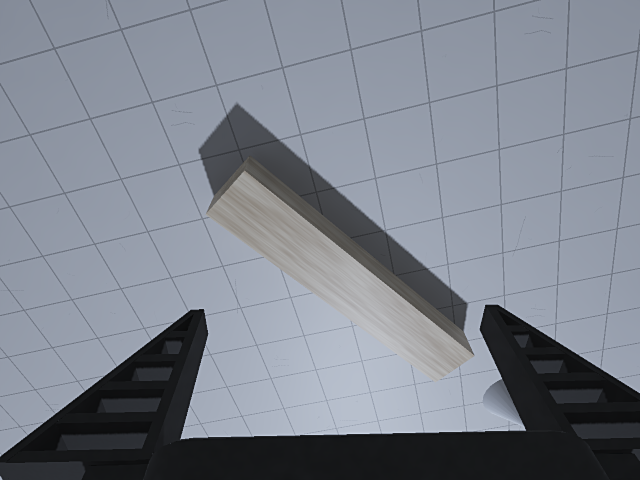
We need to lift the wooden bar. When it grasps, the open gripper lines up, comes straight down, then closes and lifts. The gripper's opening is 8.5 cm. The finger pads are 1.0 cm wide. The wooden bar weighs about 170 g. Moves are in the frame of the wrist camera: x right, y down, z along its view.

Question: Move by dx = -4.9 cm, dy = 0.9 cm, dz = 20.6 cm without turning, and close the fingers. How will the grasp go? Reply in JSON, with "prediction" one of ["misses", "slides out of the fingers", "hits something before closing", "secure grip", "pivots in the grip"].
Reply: {"prediction": "hits something before closing"}
